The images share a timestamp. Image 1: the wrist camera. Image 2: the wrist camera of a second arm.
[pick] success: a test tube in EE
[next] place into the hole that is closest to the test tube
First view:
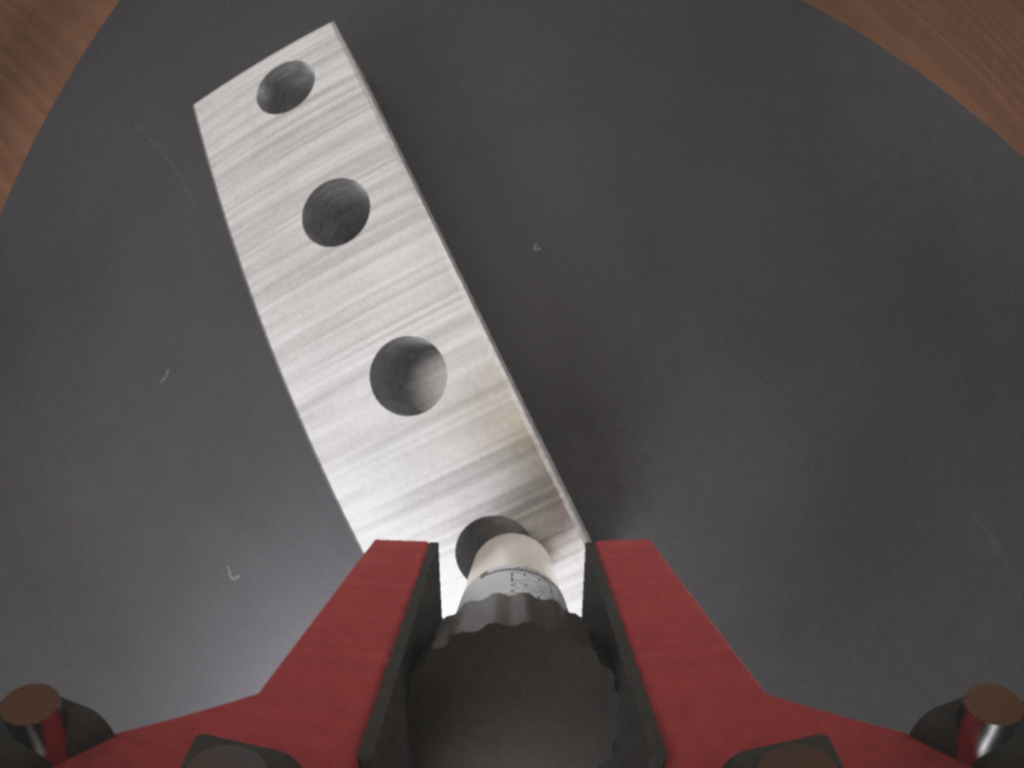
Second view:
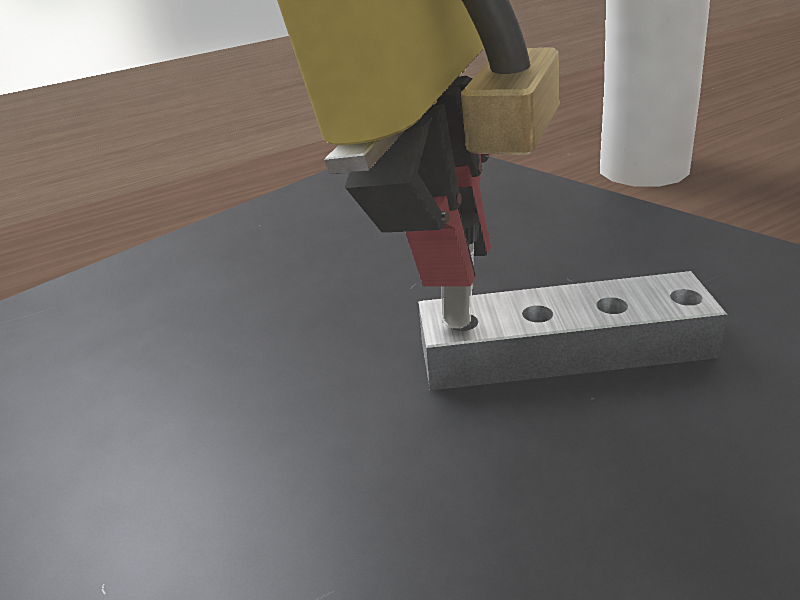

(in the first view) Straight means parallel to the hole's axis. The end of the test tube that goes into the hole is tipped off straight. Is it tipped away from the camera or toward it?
away

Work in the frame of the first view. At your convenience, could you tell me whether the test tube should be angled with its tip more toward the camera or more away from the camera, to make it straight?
Toward

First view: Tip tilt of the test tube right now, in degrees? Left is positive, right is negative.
+2°

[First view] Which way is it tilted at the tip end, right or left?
left

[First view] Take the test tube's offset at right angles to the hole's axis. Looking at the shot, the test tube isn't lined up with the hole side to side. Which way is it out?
Right

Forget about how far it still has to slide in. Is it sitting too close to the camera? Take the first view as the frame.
No
